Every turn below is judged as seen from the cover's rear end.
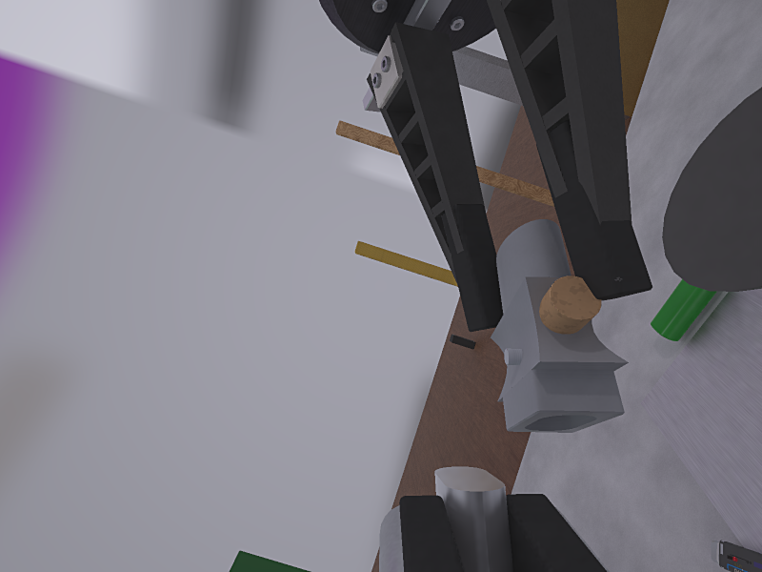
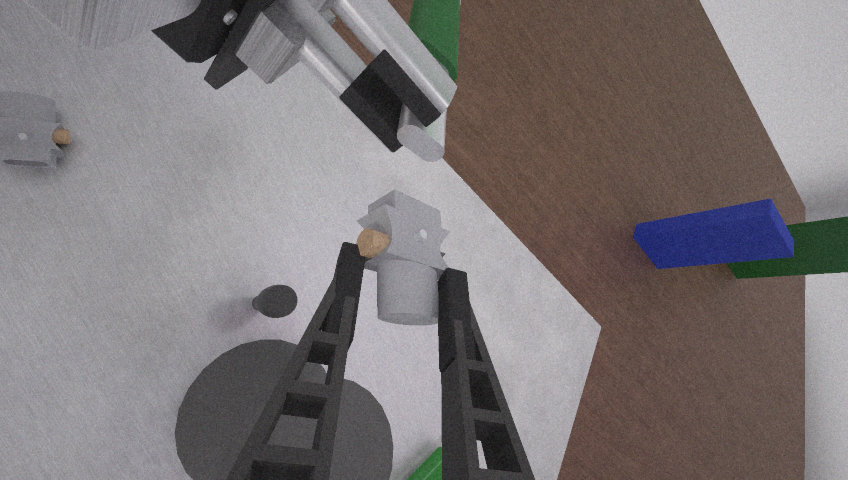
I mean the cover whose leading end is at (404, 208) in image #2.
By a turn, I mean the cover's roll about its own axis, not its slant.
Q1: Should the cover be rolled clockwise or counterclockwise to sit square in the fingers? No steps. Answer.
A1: counterclockwise
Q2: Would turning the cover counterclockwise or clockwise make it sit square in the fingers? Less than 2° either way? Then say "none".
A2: counterclockwise
